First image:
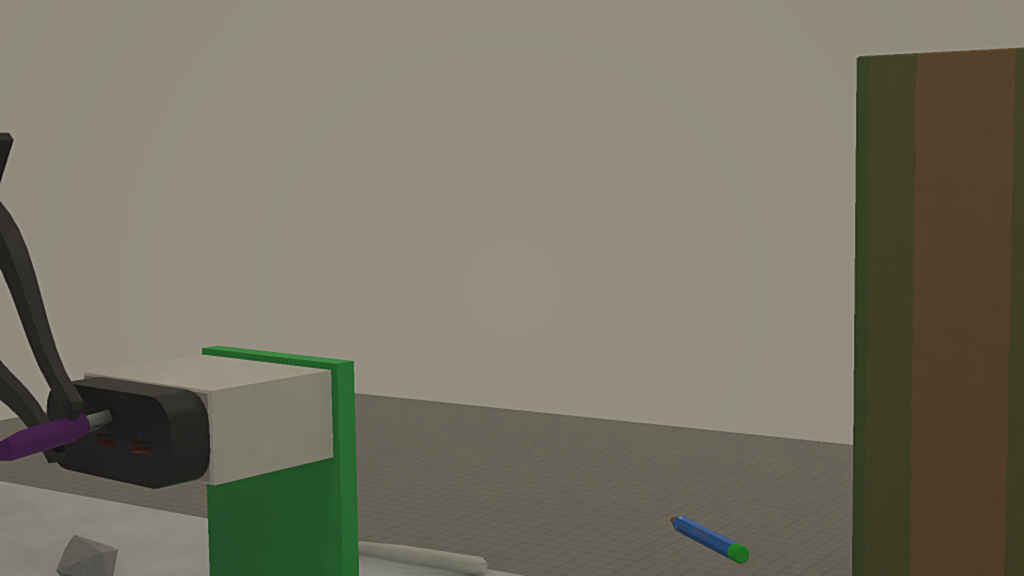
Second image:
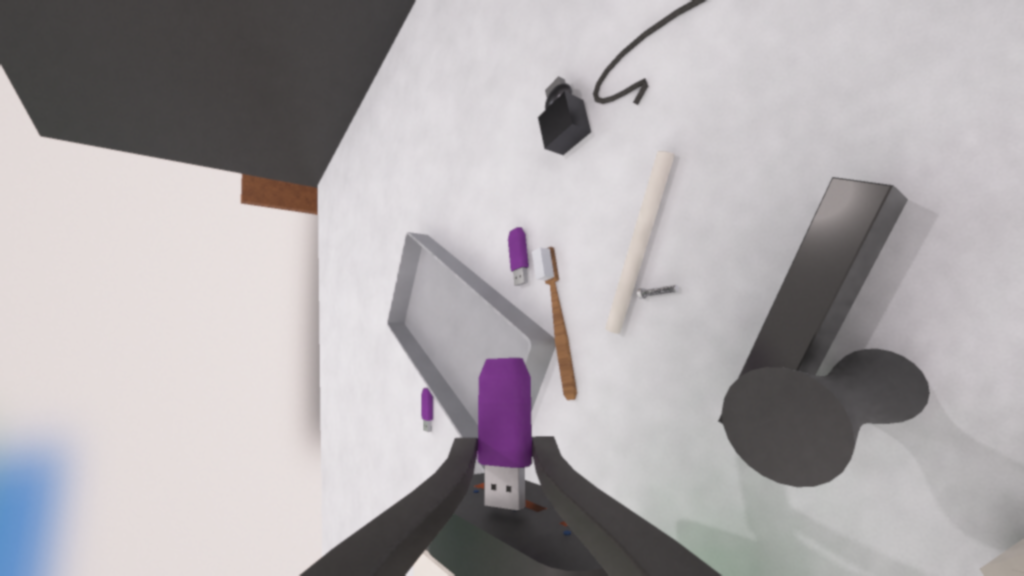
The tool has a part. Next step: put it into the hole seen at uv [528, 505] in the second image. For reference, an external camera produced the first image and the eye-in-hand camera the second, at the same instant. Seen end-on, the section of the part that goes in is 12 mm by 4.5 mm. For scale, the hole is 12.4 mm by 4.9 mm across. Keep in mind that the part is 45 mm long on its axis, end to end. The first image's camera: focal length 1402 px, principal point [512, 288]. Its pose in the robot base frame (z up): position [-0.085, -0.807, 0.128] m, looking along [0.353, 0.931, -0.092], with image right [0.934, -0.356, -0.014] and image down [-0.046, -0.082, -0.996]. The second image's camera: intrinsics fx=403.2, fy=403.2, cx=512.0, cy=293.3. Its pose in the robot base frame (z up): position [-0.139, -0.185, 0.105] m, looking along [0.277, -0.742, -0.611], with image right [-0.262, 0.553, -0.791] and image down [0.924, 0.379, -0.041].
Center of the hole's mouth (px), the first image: [106, 440]
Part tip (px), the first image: [103, 419]
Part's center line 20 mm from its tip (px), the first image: [59, 432]
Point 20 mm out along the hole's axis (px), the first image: [60, 449]
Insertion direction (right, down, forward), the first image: [0.63, -0.08, 0.77]
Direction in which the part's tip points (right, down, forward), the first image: [0.59, -0.17, 0.79]
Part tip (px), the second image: [504, 506]
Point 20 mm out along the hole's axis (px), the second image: [524, 439]
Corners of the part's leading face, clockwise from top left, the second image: [484, 506], [491, 502], [525, 507], [519, 511]
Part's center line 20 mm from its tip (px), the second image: [504, 437]
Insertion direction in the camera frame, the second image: [0.05, 0.99, -0.13]
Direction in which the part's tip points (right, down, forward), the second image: [0.01, 0.97, -0.22]
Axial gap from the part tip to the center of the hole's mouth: 1.6 mm
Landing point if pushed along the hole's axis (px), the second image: [505, 512]
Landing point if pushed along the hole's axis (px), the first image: [106, 419]
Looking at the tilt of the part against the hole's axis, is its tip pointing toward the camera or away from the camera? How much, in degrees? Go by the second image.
Toward, 5°
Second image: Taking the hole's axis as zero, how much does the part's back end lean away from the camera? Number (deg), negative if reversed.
5
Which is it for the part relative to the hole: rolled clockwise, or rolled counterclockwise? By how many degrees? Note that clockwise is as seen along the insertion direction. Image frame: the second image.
Counterclockwise, 25°
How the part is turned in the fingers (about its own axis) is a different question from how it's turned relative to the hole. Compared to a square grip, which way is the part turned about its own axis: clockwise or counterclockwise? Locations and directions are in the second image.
Clockwise
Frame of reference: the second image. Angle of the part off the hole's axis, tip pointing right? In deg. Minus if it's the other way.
-3
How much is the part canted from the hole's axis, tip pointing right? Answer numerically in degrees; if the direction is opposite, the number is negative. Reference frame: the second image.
-3
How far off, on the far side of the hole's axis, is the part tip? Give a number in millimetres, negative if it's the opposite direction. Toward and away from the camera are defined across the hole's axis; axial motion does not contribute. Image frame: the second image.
-4.4
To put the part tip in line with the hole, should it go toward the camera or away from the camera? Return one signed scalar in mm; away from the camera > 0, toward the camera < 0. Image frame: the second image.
4.4
